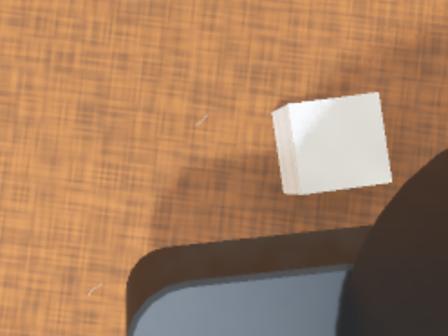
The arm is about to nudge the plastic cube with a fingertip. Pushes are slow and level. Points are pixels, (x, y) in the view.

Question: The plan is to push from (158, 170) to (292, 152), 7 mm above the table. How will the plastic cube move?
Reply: It slides along with almost no turn.
